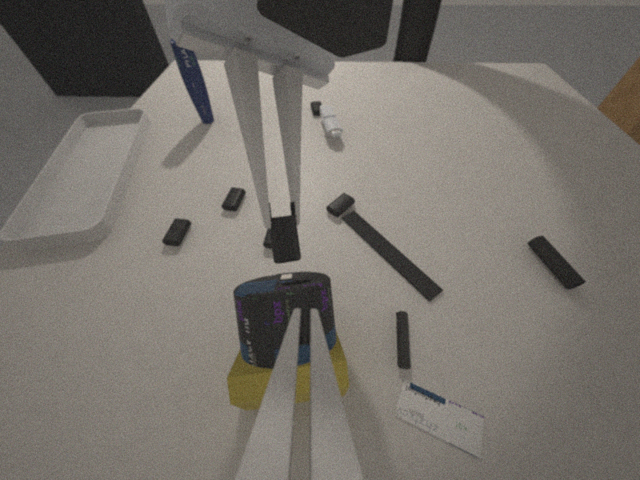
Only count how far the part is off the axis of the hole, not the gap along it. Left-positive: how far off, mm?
3.8 mm
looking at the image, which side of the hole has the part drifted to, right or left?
left
